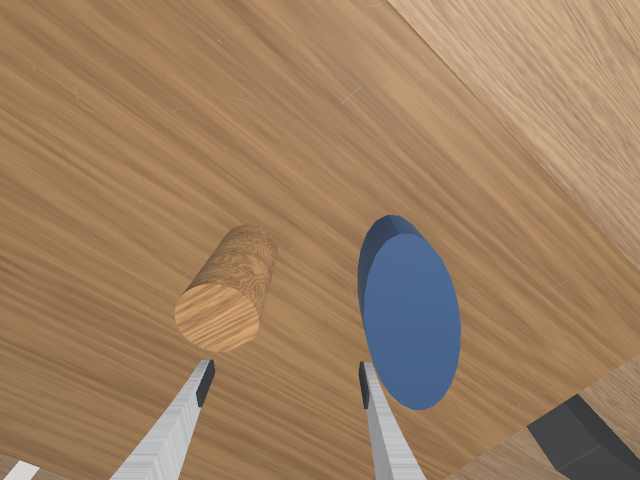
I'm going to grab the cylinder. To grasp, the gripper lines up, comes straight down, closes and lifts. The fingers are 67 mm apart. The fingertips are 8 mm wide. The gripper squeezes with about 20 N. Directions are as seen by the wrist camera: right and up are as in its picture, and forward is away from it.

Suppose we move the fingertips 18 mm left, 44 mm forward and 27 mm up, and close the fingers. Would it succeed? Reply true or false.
false
